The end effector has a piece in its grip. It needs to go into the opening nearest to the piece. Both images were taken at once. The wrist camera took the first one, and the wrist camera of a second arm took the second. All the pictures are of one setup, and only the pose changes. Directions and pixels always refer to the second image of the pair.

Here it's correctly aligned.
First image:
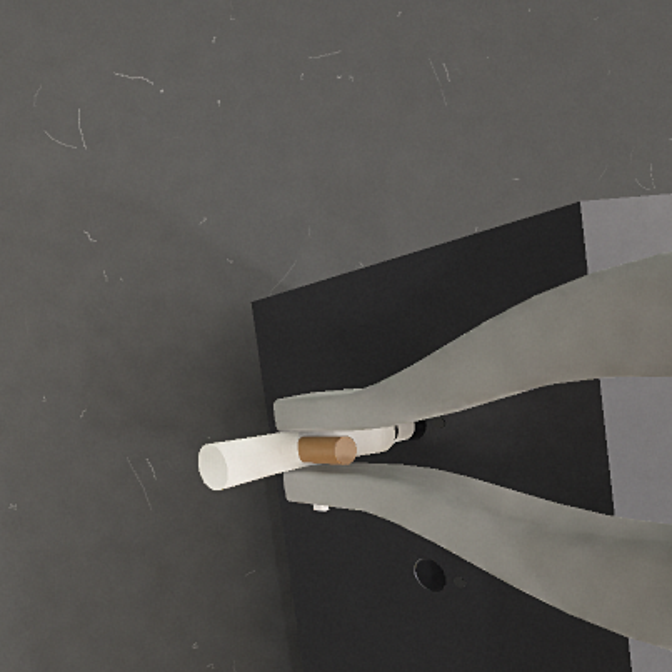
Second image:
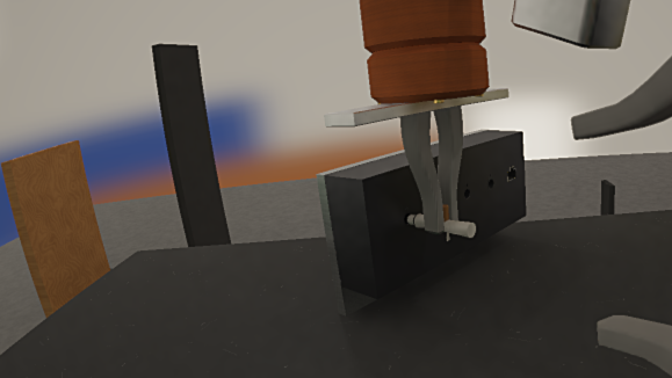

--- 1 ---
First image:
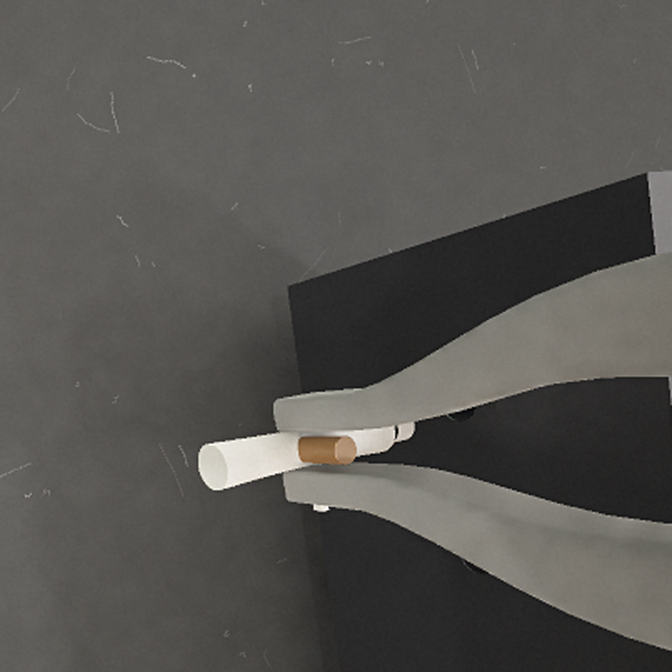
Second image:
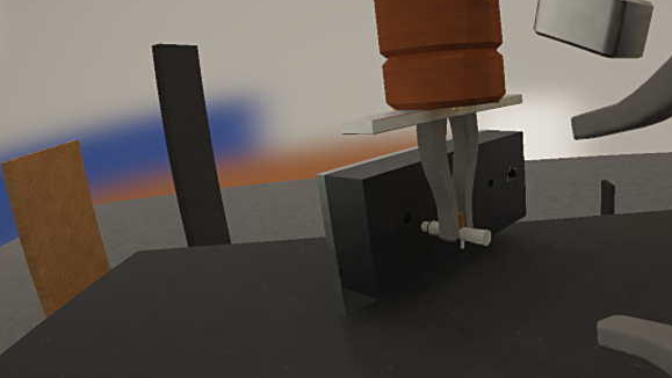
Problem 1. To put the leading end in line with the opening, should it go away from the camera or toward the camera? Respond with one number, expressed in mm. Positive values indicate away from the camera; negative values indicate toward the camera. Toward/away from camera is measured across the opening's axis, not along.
-4
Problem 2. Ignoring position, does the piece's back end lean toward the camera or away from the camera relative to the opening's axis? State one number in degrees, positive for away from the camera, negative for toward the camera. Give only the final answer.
0.0
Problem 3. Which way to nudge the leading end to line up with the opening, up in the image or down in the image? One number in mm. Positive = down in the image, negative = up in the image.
-3
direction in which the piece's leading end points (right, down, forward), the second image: [-0.73, -0.14, 0.67]
